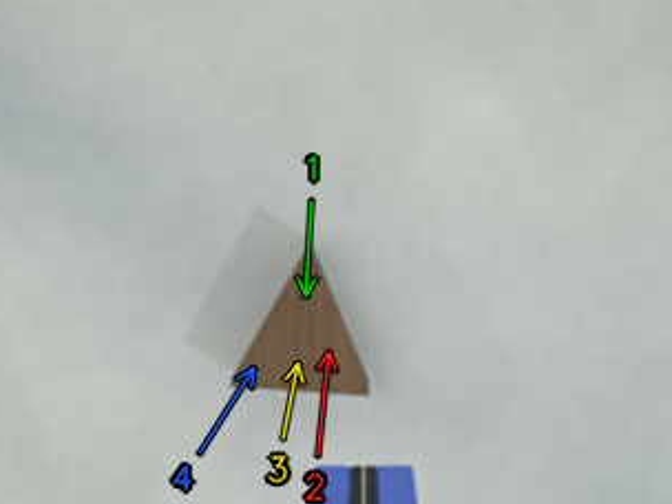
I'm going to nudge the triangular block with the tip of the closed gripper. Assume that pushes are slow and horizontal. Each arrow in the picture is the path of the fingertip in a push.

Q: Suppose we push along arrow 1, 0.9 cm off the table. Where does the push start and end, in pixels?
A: From (311, 200) to (305, 295)

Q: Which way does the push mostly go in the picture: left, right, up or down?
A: down

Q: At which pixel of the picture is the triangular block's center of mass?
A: (303, 339)

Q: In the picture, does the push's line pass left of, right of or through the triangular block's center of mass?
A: Through it

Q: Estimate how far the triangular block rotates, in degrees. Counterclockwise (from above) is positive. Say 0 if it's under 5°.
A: 0
